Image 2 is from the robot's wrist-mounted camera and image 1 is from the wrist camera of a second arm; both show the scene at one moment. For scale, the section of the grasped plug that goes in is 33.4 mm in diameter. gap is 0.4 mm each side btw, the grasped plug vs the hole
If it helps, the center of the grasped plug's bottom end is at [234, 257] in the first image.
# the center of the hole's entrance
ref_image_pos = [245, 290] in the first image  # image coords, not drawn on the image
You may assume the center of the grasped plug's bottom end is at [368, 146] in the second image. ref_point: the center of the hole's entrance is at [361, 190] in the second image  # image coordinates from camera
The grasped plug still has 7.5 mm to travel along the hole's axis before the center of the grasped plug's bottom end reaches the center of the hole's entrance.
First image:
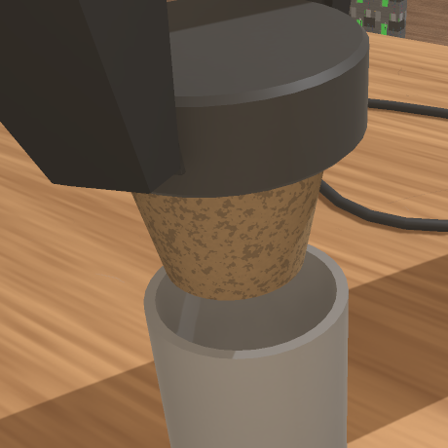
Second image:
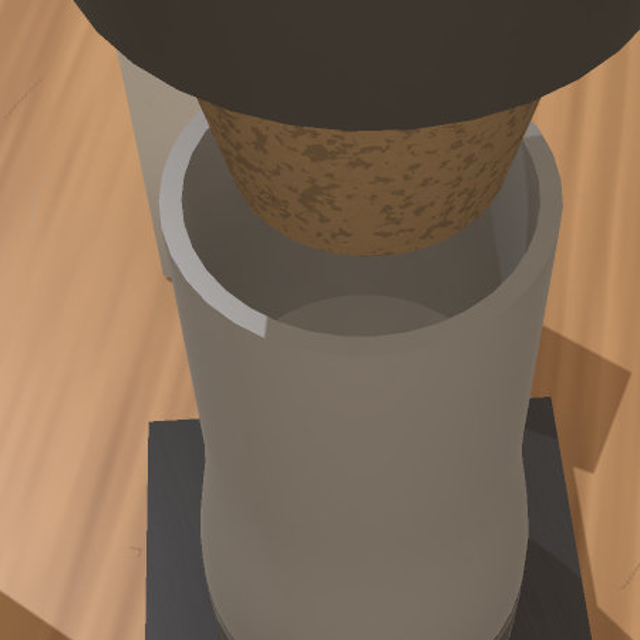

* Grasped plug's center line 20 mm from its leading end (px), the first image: [225, 159]
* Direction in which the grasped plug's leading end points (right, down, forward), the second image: [-0.01, 0.54, 0.84]
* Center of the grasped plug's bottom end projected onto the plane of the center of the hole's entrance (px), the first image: [237, 290]
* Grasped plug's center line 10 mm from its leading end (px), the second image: [368, 63]
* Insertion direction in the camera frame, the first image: [0.05, 0.81, 0.59]
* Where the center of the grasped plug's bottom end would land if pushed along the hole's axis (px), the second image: [369, 200]
